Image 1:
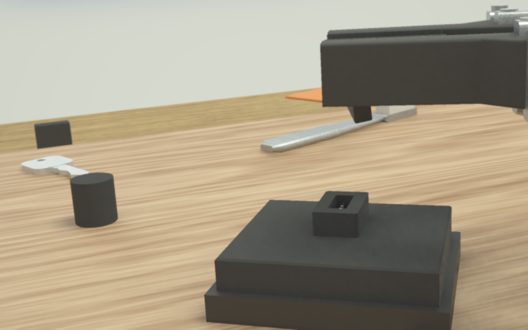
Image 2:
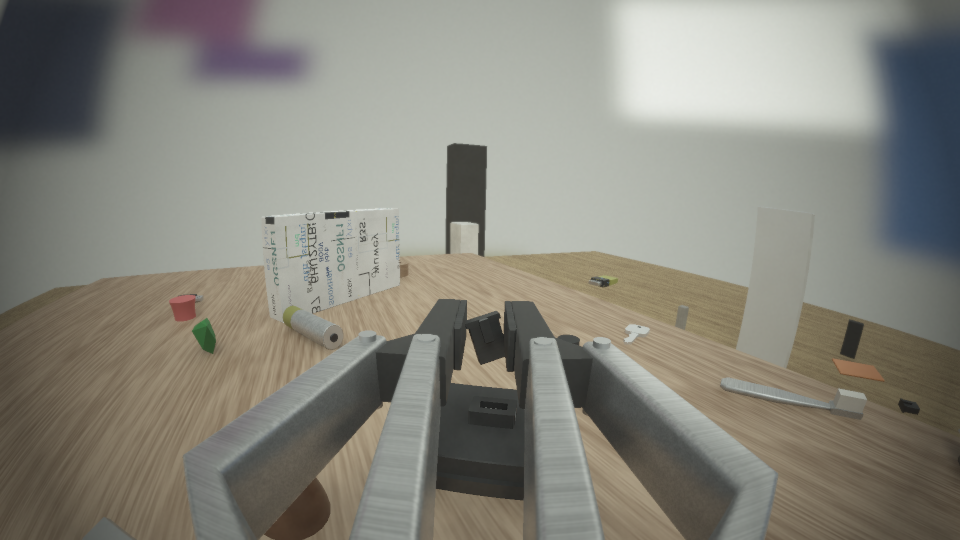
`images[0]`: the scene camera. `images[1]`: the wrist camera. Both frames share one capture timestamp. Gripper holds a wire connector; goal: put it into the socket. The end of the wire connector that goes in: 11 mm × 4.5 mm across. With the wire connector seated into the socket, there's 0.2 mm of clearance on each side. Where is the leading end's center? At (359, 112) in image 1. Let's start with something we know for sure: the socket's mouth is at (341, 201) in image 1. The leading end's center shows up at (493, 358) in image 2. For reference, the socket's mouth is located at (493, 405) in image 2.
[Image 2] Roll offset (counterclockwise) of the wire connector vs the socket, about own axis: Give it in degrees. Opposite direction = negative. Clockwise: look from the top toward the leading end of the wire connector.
21.5

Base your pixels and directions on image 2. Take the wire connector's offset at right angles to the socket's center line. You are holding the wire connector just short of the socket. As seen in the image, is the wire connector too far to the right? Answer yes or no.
No

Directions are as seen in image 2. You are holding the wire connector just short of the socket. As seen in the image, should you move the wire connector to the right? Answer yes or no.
Yes

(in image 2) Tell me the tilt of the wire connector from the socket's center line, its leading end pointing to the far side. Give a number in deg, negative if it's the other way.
-4.1

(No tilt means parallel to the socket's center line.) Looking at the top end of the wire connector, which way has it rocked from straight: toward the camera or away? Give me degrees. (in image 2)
Away from the camera, 4.1°

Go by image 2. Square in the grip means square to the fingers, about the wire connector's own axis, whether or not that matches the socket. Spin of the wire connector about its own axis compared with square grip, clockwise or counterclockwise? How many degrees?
counterclockwise, 12.4 deg

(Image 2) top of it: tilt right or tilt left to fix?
right

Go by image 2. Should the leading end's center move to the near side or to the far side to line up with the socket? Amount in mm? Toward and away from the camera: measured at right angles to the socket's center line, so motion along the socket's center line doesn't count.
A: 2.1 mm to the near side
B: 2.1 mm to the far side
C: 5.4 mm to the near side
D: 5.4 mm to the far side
D
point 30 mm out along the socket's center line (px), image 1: (337, 89)
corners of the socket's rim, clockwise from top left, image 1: (336, 194), (354, 195), (346, 208), (327, 208)
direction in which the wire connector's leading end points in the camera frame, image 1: [0.17, 0.84, 0.52]
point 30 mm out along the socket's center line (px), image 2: (496, 337)
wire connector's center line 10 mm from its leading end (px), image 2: (486, 333)
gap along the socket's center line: 23.9 mm
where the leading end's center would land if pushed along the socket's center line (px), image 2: (491, 412)
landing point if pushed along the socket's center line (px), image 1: (361, 202)
